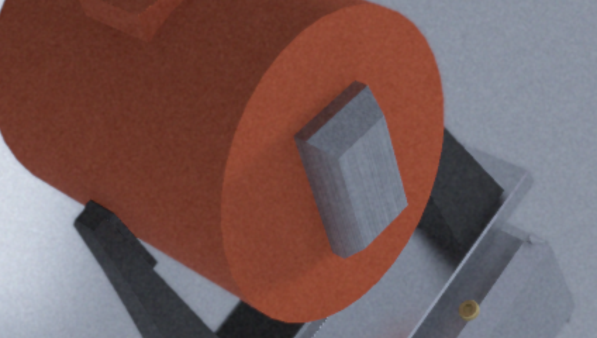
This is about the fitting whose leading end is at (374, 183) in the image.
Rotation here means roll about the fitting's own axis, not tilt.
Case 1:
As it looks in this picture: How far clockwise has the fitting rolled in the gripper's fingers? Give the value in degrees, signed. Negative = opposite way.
11.7
